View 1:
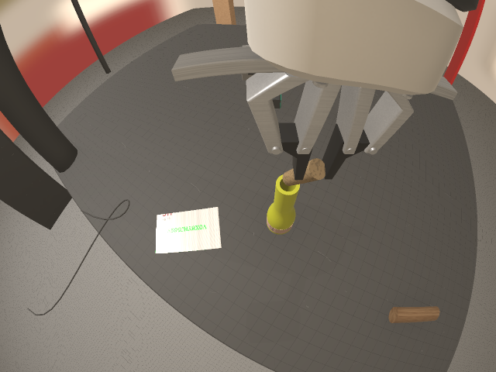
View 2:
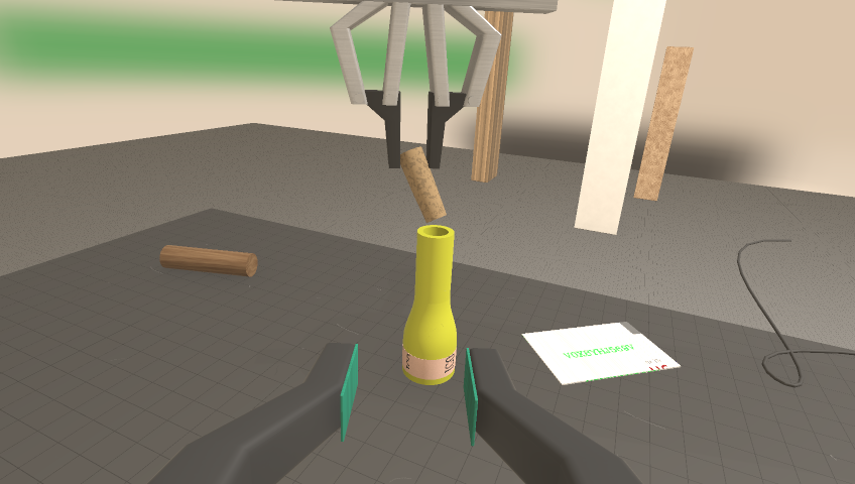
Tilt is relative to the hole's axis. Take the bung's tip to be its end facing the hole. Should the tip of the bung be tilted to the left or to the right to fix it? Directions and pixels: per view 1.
The tip should be tilted to the right.
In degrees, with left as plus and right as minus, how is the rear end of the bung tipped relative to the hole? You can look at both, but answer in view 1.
-27°
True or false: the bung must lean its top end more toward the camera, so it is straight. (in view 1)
False
